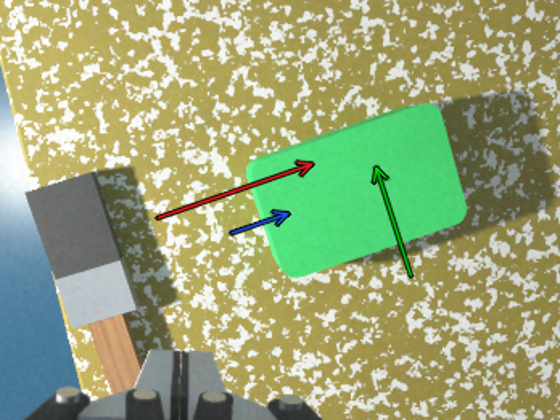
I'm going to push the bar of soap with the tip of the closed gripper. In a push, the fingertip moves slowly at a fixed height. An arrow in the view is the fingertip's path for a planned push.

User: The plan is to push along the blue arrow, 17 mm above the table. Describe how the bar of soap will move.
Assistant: It slides along with almost no turn.

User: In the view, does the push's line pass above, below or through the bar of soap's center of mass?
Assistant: Through it

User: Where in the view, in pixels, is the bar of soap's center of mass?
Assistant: [351, 190]

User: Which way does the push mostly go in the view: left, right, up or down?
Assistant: right
